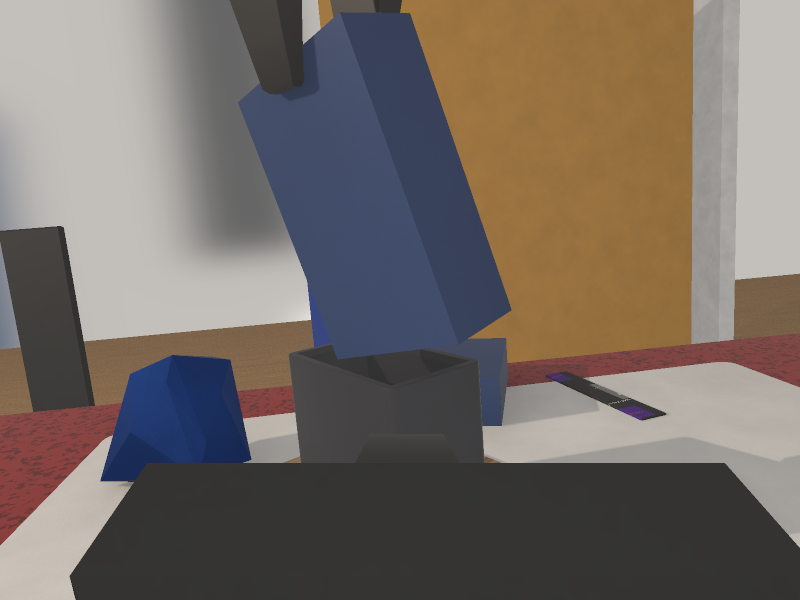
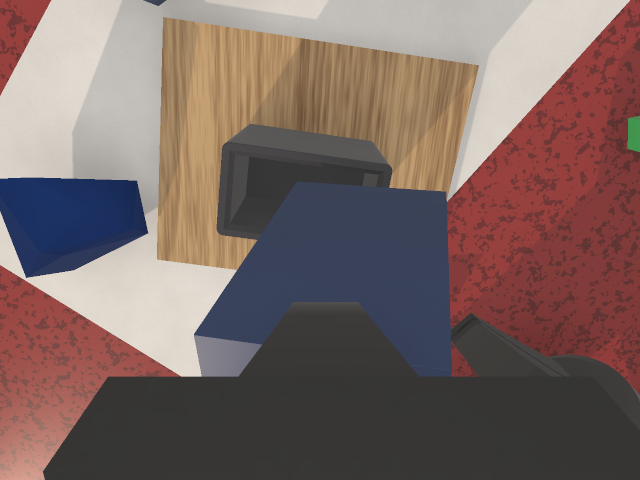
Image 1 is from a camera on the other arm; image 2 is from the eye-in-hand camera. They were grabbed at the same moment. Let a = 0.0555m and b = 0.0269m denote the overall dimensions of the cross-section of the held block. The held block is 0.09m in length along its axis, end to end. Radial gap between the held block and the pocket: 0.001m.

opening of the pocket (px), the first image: (376, 356)
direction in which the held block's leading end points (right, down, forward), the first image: [0.34, 0.93, 0.12]
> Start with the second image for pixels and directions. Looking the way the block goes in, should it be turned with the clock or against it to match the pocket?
With it
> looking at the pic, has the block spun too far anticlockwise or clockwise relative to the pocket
anticlockwise
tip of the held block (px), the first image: (419, 336)
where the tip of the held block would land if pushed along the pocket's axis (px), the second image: (365, 210)
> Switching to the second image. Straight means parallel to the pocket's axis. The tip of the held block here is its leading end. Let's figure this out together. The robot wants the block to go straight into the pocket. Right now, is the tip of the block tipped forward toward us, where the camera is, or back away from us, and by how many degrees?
Forward toward us, 8 degrees.
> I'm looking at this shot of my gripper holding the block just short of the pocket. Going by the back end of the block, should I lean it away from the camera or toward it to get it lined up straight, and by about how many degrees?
Toward the camera, 8°
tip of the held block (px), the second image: (368, 218)
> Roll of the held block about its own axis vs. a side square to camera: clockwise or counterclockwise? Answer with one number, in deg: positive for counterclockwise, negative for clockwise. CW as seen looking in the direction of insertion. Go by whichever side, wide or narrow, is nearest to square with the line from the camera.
12
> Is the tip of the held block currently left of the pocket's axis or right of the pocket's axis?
right
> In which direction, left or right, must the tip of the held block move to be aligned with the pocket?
left
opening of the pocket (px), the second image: (302, 200)
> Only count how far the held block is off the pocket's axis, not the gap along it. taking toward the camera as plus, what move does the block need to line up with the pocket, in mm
+7 mm
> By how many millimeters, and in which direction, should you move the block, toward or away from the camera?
7 mm toward the camera
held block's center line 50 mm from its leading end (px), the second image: (346, 294)
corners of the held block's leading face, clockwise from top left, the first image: (337, 359), (390, 330), (511, 310), (458, 344)
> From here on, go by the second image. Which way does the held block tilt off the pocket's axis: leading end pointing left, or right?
right
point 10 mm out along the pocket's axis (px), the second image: (301, 207)
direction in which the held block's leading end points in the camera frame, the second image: [0.21, -0.48, 0.85]
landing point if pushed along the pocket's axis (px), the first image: (421, 370)
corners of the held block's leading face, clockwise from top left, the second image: (297, 181), (446, 191), (438, 255), (299, 242)
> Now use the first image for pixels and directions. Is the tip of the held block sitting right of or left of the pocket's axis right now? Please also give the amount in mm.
right, 15 mm
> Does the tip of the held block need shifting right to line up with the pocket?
no
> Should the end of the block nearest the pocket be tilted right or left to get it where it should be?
left
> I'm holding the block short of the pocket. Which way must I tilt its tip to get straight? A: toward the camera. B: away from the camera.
B
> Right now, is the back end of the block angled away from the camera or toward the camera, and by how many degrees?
Away from the camera, 2 degrees
